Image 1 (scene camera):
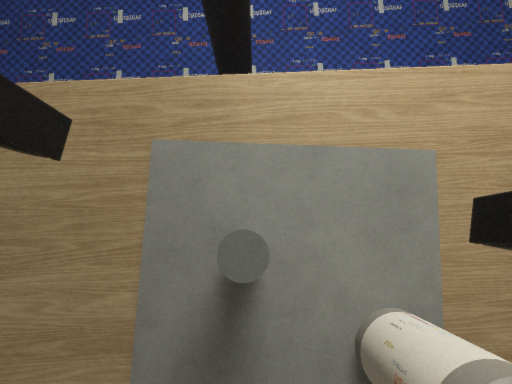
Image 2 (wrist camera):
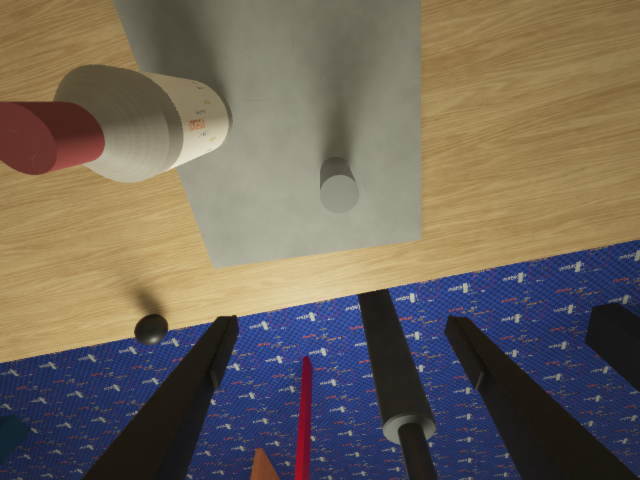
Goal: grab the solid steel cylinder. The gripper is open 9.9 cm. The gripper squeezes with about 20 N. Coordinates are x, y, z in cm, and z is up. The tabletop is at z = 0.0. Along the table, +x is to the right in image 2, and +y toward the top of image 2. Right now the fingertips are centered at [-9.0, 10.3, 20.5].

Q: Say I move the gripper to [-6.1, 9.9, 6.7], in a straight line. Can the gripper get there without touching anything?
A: Yes.

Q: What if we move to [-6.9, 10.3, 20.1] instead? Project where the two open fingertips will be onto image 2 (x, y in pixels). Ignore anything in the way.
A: [282, 317] and [484, 318]

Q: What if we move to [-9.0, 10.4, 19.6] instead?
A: [242, 309] and [438, 309]

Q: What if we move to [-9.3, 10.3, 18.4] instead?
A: [243, 295] and [425, 296]

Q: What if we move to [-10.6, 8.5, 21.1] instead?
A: [206, 359] and [410, 360]
